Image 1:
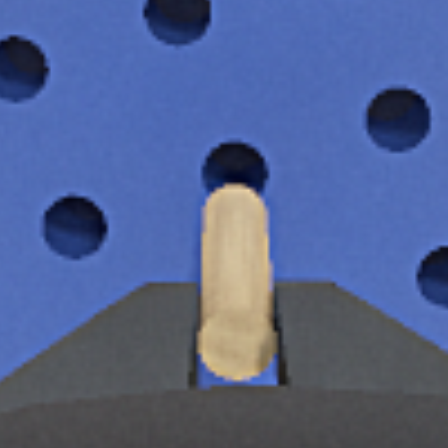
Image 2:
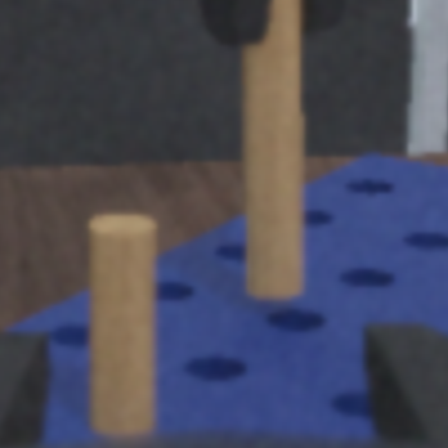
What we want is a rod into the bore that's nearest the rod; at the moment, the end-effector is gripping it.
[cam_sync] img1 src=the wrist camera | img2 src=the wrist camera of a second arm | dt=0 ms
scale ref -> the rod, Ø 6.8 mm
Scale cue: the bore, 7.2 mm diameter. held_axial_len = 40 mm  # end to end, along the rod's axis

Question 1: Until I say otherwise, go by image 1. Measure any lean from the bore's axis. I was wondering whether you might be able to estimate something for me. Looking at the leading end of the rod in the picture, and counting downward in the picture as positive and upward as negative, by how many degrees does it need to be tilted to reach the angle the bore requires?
+2°
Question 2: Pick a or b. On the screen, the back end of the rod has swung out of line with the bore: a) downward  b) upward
a
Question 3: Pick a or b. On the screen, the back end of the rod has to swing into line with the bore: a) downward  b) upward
b
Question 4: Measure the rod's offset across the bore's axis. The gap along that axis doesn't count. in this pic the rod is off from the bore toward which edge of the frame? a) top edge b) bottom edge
b
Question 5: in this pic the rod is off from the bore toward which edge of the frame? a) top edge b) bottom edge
b
